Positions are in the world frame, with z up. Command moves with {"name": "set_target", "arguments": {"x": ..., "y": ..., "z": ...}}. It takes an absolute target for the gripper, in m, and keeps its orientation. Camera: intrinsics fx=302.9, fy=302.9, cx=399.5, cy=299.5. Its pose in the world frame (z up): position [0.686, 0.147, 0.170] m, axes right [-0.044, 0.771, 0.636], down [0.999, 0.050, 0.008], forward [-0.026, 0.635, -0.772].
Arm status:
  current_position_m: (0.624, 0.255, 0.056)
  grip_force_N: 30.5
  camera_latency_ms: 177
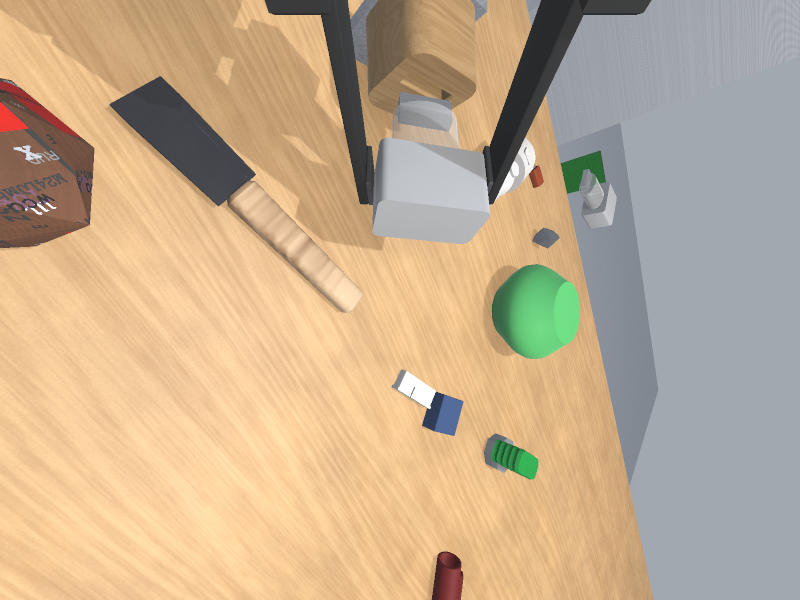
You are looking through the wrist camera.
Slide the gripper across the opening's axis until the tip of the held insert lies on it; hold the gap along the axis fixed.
{"name": "set_target", "arguments": {"x": 0.624, "y": 0.255, "z": 0.059}}

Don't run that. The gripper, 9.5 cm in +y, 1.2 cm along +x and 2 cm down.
{"name": "set_target", "arguments": {"x": 0.636, "y": 0.350, "z": 0.036}}
